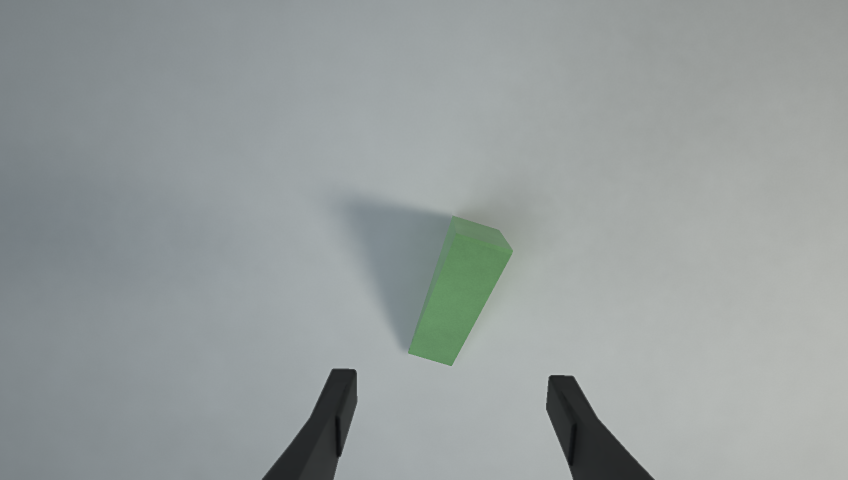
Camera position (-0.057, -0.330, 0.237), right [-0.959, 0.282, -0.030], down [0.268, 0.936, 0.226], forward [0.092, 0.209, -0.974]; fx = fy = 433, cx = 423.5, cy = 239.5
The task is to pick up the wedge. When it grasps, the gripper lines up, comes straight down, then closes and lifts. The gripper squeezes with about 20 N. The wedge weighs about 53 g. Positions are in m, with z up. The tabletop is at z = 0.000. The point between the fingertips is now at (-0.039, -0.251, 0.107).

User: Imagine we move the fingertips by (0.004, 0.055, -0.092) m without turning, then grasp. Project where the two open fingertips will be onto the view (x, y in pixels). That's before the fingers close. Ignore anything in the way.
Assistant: (409, 381) and (520, 385)

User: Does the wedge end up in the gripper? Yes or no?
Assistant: No
